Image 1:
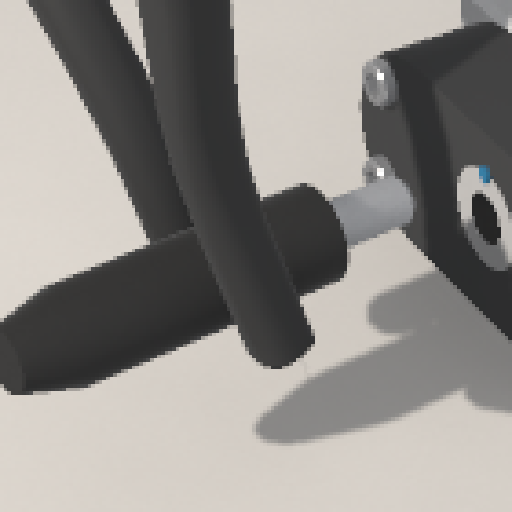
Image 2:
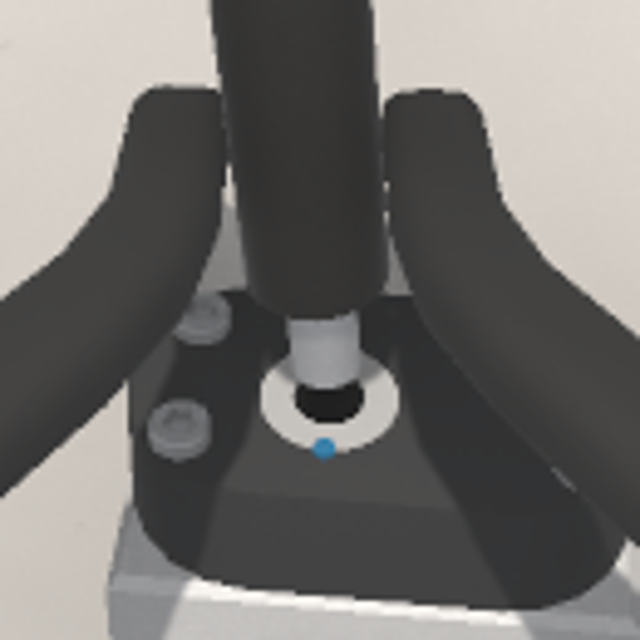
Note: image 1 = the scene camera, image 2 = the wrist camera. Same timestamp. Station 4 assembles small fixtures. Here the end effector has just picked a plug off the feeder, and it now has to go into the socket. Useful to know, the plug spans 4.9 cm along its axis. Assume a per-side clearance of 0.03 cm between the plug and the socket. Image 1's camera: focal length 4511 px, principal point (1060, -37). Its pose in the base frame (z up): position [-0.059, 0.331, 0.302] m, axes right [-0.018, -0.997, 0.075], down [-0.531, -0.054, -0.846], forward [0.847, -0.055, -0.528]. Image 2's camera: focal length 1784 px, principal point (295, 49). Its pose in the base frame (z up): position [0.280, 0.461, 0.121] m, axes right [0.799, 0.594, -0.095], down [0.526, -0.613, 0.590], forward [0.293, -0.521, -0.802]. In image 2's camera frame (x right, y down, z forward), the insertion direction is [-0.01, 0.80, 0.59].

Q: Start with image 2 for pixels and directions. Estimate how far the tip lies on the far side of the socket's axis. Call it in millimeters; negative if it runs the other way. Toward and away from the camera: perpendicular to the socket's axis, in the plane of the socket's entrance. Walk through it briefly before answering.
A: Image 2: tip at (327, 370), socket at (329, 397)
Image 1: tip at (404, 197), socket at (486, 218)
Let g be the gap along the axis, d the offset away from image 2's camera, and s the offset to the right in image 2
s ≈ -0.2 mm
In image 2 it looks 2.1 mm out along the axis: 0.68 g + 0.74 d = 2.1
In image 1 it looks -5.0 mm across the axis (down is positive): 0.8 d - 0.59 s = -5.0
Solving: g = 10.1 mm, d = -6.4 mm
Answer: -6.4
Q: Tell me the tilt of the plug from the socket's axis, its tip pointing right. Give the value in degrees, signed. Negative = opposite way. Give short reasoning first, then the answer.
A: Tip at (327, 370)
30 mm back along its center line: (297, 70)
If it were straight, that would be at (336, 71)
The difference has a component of 39.3 px left
At about 14.29 px/mm, that's 39.3 / 14.29 = 2.8 mm
Its rear end leans asin(2.8 / 30) = 5° that way, so its tip points right
Answer: 5
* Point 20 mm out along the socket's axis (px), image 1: (323, 274)
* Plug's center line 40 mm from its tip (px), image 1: (79, 331)
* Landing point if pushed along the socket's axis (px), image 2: (325, 454)
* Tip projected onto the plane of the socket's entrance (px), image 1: (485, 169)
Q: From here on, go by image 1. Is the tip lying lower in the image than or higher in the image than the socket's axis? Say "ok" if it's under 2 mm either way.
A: Higher
